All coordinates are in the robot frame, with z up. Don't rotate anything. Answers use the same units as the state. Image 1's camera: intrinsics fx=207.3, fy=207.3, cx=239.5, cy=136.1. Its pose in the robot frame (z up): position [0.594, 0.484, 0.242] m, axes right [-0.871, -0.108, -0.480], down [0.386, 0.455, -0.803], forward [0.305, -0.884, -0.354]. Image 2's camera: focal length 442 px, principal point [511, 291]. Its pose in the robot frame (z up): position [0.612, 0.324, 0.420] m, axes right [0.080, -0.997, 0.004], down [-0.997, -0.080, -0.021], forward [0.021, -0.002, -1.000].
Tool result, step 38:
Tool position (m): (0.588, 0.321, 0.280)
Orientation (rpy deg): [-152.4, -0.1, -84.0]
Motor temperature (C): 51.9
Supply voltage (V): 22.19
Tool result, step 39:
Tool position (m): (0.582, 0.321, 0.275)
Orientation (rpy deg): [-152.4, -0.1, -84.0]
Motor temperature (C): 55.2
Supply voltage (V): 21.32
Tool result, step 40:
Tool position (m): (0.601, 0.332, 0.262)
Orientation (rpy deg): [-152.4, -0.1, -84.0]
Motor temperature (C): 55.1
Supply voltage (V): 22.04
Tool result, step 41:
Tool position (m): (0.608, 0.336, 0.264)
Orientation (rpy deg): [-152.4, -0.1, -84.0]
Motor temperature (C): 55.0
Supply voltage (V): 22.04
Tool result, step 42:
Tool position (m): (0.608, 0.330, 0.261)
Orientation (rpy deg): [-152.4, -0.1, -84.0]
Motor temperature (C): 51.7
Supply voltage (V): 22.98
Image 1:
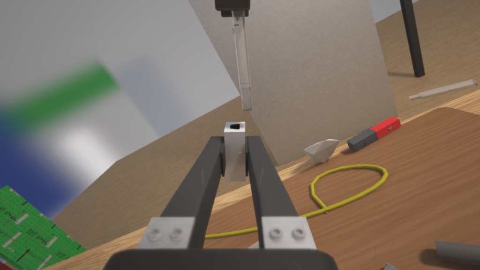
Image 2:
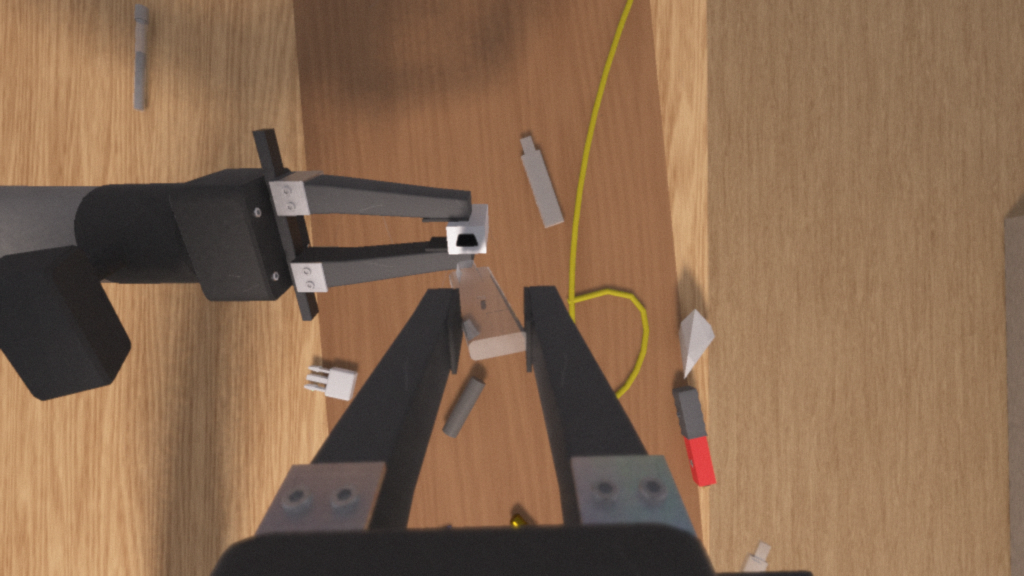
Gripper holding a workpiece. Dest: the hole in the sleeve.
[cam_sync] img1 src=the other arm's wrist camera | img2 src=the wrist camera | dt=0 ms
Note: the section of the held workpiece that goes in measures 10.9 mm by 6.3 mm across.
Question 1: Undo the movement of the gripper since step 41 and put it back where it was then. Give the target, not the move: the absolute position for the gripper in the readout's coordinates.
(0.608, 0.336, 0.264)
